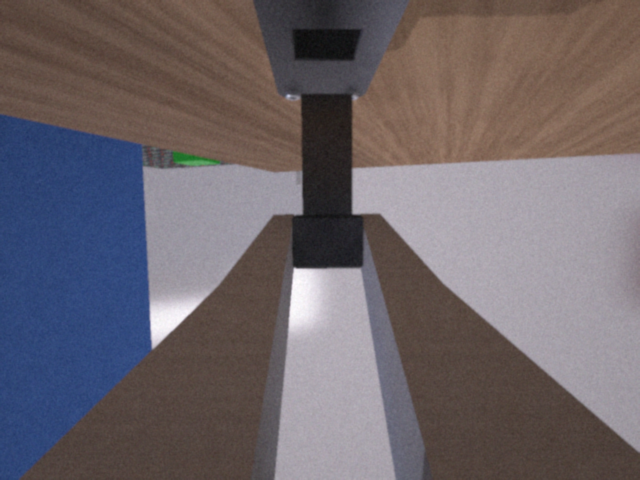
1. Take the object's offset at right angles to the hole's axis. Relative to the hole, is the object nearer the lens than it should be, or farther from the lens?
Farther
